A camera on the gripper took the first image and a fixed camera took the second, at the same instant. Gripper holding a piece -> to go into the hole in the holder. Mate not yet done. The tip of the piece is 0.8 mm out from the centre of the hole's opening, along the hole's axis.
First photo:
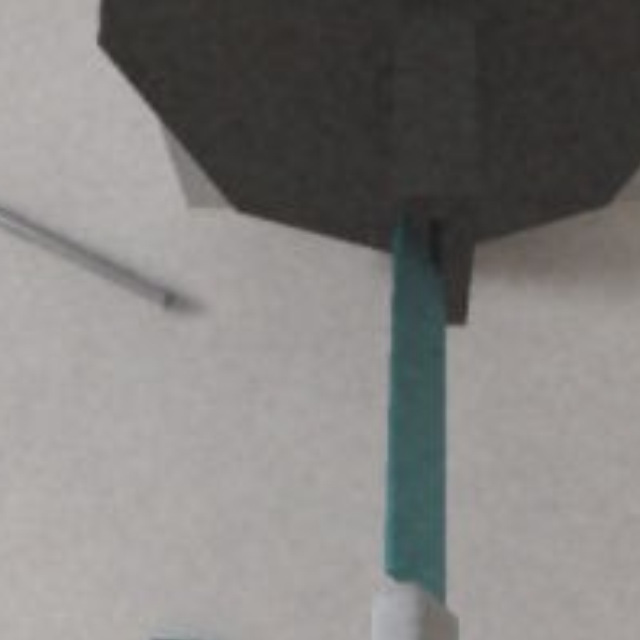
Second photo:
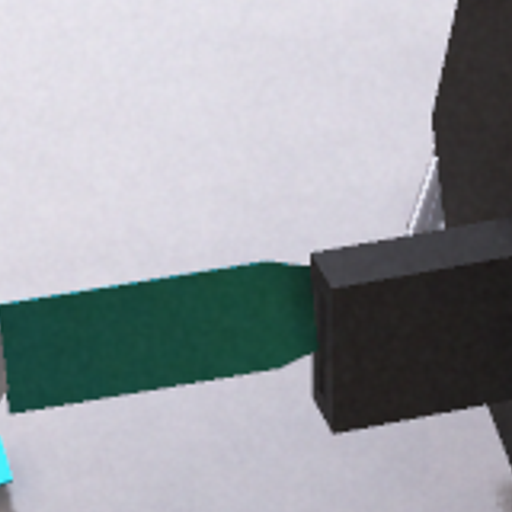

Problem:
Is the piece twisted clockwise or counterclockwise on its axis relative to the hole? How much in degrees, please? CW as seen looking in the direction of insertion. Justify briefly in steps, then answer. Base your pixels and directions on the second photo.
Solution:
Across its tip, its midline runs from (309, 266) to (318, 348)
Matched to the hole, that would run from (313, 272) to (313, 343)
So it's rolled about 21° counterclockwise
So: 21 degrees counterclockwise

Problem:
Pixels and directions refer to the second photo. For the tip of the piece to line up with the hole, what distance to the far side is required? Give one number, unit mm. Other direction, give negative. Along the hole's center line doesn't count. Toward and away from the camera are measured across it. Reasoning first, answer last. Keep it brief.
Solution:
The second photo: tip at (313, 308), hole at (321, 344)
The first photo: tip at (421, 243), hole at (433, 268)
Let g be the gap along the axis, d the offset away from the second photo's camera, and s the offset downward in the second photo
s ≈ -6.9 mm
In the second photo it looks 0.2 mm out along the axis: 0.97 g + 0.25 d = 0.2
In the first photo it looks -1.9 mm across the axis (right is positive): -0.84 d + 0.54 s = -1.9
Solving: g = 0.8 mm, d = -2.2 mm
So: 2.2

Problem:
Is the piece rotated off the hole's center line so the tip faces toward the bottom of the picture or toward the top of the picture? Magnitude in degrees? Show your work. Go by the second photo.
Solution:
Tip at (313, 308)
50 mm back along its center line: (54, 350)
If it were straight, that would be at (55, 355)
The difference has a component of 4.2 px toward the top of the picture
At about 5.44 px/mm, that's 4.2 / 5.44 = 0.8 mm
Its rear end leans asin(0.8 / 50) = 1° that way, so its tip points toward the bottom of the picture
So: 1 degree down

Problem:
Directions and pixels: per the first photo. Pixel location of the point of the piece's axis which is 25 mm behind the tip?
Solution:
(420, 375)

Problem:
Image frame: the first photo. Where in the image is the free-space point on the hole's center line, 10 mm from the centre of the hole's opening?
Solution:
(433, 317)

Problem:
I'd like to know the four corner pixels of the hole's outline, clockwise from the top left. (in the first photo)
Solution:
(428, 221), (442, 221), (438, 308), (426, 309)

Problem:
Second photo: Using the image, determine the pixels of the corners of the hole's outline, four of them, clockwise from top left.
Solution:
(319, 292), (323, 298), (323, 395), (320, 388)

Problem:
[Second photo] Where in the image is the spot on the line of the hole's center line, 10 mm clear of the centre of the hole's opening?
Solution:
(271, 353)

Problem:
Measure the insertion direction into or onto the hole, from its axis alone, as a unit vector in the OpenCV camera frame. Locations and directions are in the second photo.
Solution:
[0.96, -0.16, 0.24]

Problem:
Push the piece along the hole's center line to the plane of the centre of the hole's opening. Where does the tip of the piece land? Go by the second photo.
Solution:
(317, 307)

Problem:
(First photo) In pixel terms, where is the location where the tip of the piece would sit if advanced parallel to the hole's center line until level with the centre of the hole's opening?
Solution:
(421, 239)

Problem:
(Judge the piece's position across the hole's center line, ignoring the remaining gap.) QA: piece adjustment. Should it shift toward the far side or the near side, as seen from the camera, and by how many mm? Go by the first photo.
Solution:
Far side, 7.0 mm

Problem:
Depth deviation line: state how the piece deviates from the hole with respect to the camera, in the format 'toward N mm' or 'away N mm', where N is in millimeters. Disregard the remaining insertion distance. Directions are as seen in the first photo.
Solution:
toward 7.0 mm
